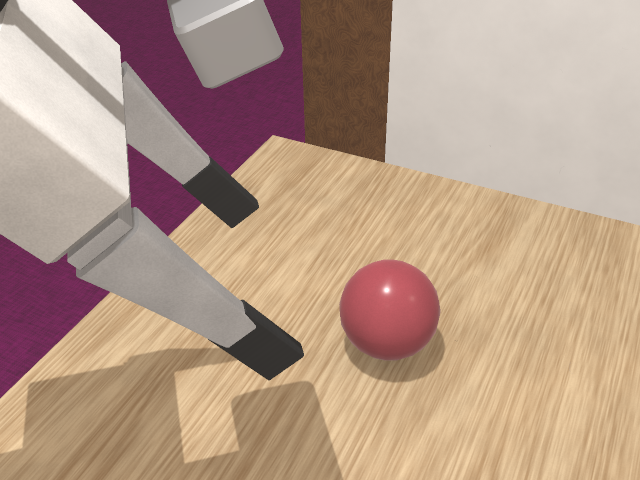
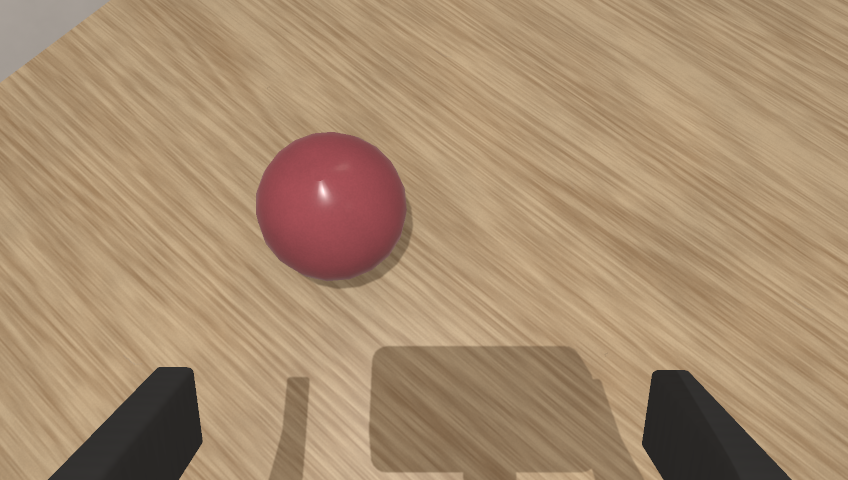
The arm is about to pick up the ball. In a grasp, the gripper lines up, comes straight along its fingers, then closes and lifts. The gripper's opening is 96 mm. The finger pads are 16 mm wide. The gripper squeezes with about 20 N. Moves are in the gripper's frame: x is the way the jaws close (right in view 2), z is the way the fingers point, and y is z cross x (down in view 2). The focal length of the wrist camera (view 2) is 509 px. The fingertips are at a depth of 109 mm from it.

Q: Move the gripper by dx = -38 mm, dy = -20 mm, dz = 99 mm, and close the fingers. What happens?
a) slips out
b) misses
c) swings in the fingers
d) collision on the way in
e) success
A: e
